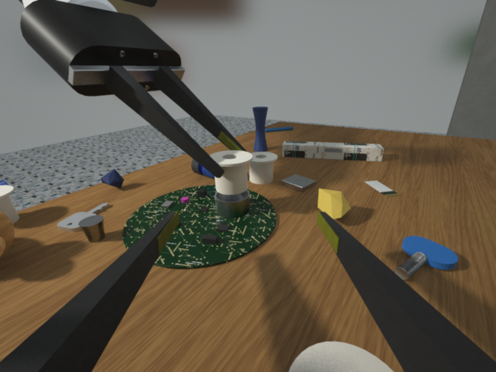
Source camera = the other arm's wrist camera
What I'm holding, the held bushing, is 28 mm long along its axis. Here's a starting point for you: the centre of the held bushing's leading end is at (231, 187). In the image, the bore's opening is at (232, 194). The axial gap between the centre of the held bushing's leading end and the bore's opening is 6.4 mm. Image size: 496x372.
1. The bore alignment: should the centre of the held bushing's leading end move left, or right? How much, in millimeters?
0 mm
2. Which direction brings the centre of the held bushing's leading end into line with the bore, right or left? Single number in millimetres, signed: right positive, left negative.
0
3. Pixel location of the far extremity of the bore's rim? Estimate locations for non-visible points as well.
(231, 187)
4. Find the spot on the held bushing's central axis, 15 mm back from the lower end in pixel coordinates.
(230, 171)
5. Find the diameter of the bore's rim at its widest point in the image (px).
32
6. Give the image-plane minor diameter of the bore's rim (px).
14
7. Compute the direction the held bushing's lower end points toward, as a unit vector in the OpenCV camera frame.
[0.03, 0.91, 0.41]
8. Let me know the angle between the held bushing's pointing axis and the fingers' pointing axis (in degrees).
54
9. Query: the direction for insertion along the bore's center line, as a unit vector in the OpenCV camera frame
[0.03, 0.91, 0.41]
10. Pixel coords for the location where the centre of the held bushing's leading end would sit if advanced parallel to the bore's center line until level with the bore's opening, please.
(232, 194)
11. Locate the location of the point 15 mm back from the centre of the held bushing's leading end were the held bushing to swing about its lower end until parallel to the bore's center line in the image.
(230, 171)
